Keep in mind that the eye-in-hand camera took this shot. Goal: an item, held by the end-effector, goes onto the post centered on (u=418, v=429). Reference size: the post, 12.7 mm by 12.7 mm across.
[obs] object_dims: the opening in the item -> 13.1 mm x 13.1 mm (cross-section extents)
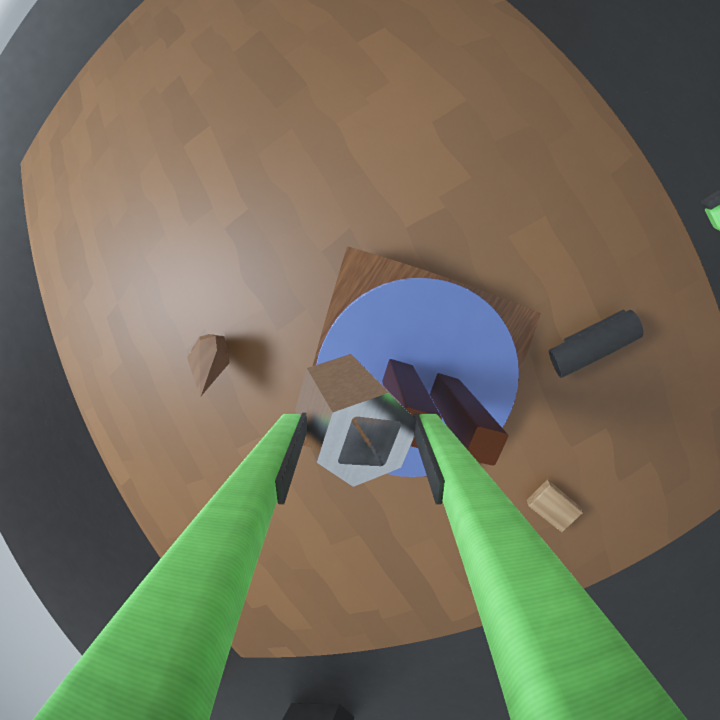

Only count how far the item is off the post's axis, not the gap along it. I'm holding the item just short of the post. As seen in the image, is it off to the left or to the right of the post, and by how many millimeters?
To the left, 23.2 mm
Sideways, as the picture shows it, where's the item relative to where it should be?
Too far left
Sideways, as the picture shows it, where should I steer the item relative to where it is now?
Further right
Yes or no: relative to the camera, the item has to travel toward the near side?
No
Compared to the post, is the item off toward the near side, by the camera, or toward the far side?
Toward the near side, 17.0 mm.
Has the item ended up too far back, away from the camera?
No
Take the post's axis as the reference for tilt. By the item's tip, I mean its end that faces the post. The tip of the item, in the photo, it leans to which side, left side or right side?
left
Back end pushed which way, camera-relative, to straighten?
Toward the camera.
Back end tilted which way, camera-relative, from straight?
Away from the camera.
